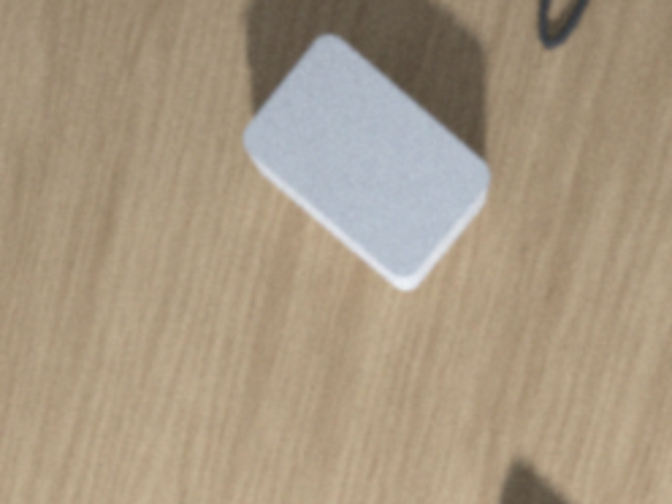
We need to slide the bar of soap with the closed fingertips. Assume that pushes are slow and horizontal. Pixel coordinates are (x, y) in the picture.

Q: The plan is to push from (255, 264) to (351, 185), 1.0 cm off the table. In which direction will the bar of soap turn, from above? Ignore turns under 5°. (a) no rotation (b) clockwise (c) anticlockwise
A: a
